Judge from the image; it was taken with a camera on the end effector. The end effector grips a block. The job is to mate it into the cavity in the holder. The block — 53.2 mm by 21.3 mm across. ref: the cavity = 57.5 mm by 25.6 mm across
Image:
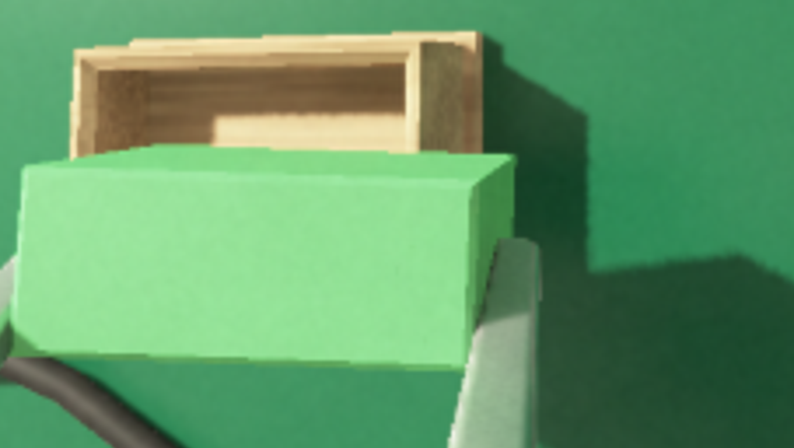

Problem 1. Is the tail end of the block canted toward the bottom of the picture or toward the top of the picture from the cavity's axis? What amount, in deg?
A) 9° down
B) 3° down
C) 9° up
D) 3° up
B
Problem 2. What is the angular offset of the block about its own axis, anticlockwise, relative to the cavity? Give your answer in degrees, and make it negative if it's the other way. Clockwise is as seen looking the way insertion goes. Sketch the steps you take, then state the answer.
Across its leading end, its midline runs from (331, 289) to (338, 155)
Matched to the cavity, that would run from (334, 289) to (336, 155)
So it's rolled about 2° clockwise
Answer: -2
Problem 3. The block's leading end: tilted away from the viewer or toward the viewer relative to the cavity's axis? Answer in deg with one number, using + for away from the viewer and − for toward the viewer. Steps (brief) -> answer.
If it were straight, the block would be seen about 28° from end-on
It's seen about 15° from end-on
Its tail end leans 28 - 15 = 13° toward the viewer, so its leading end points away from the viewer
Answer: 13
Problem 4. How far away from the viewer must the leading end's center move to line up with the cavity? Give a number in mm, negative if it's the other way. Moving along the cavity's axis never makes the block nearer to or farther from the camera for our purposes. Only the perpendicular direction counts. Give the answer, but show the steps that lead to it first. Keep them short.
Leading end at (335, 222), cavity at (237, 145)
Gap along the axis ≈ 11.5 mm
Pushed straight in, it lands at (369, 215)
Its miss has a component of 125.1 px toward the viewer
Scale that way ≈ 5.64 px/mm
Offset = 125.1 / 5.64 = 22.2 mm
Answer: 22.2
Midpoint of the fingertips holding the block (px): (293, 244)
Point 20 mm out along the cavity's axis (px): (165, 150)
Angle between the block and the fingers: 22°
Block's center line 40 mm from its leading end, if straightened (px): (177, 255)
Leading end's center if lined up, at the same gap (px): (197, 148)
